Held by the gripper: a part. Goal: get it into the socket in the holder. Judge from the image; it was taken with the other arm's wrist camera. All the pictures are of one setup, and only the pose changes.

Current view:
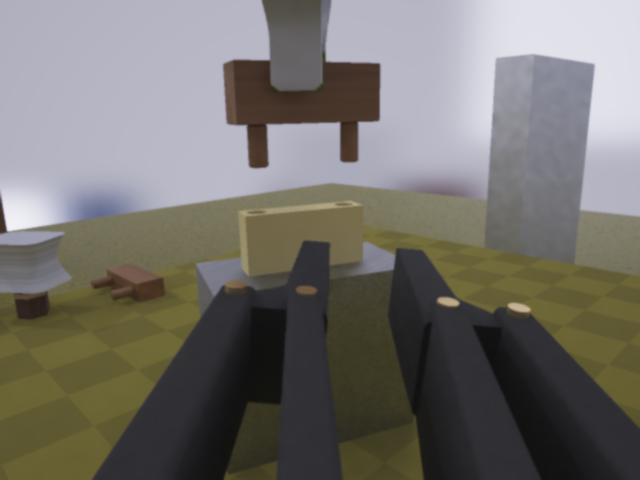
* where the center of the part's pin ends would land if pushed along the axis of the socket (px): [307, 210]

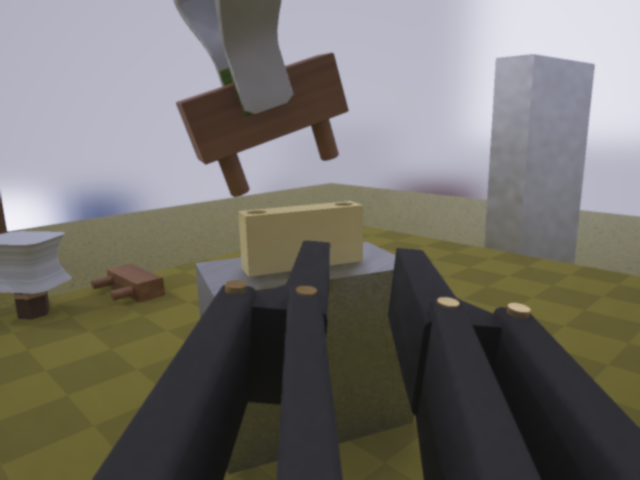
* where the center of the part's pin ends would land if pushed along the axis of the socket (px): [288, 213]

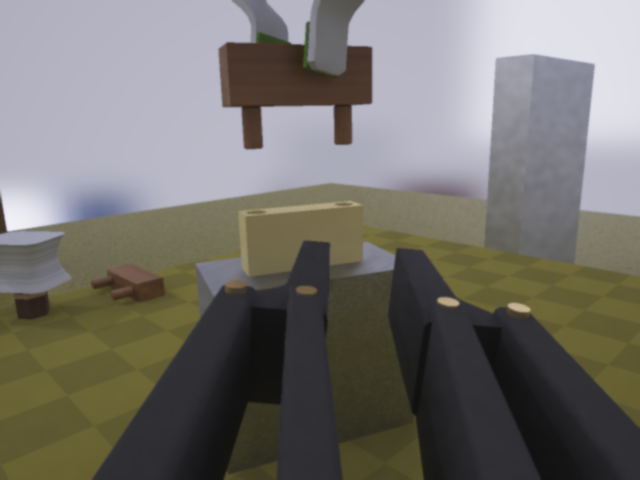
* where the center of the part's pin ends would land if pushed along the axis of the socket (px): [301, 208]

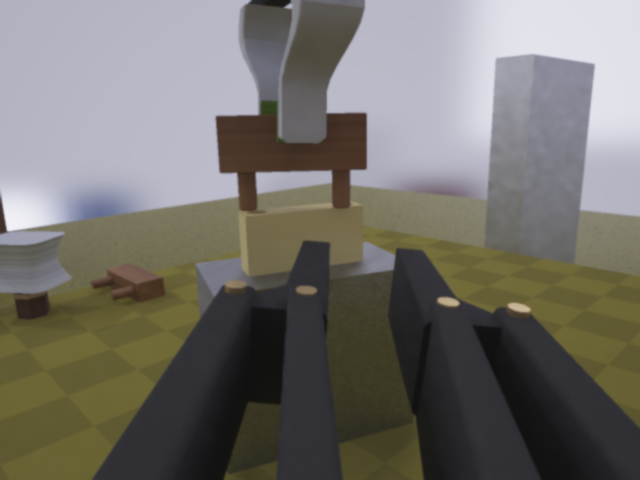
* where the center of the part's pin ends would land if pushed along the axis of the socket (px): [295, 208]

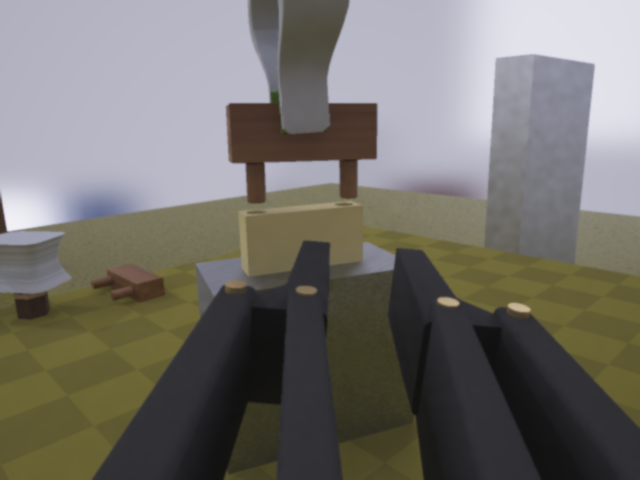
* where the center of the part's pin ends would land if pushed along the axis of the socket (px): [304, 209]

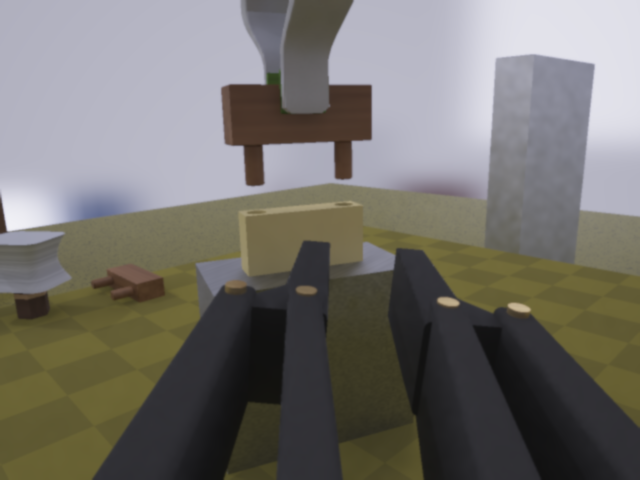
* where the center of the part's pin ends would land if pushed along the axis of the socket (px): [301, 208]

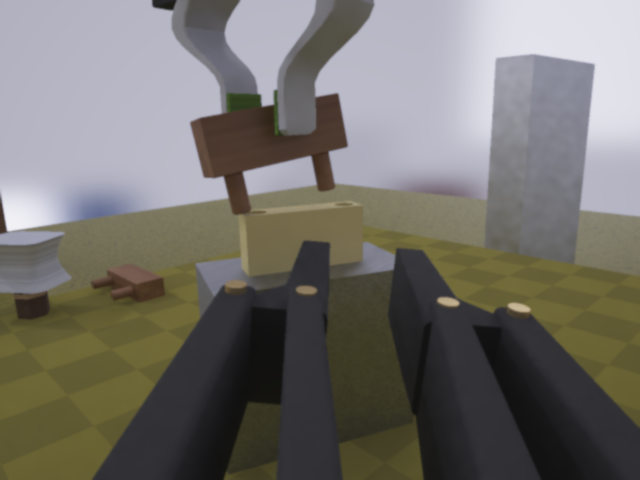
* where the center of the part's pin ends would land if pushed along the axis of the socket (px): [286, 209]

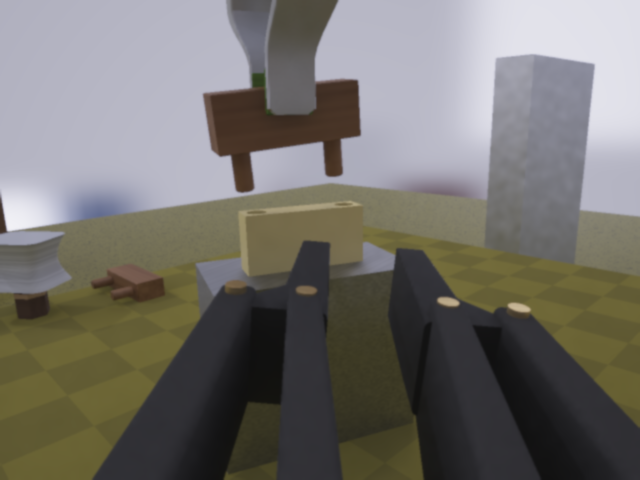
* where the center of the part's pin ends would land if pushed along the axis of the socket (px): [292, 208]
